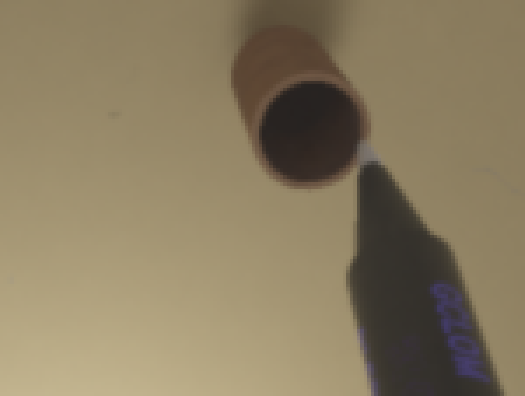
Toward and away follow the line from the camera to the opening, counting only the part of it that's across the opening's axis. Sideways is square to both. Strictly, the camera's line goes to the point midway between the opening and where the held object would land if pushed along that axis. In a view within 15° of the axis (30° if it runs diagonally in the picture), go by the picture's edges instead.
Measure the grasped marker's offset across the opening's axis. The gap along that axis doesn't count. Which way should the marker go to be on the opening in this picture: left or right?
left

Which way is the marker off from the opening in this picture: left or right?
right

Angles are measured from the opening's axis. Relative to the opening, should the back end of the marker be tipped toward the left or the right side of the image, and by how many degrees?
Toward the right side, 9 degrees

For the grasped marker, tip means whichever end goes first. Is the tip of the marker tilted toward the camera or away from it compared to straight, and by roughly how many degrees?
Toward the camera, 13°
